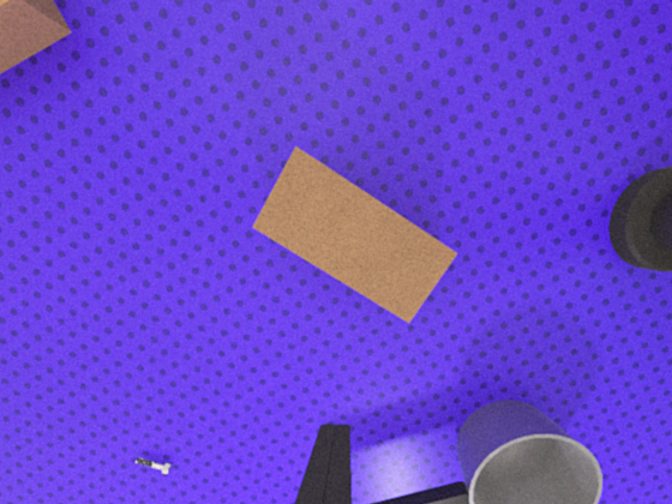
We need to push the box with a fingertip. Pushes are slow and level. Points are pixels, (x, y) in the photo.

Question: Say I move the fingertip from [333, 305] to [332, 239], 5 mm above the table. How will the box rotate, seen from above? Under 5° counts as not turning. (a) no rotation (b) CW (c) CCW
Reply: b
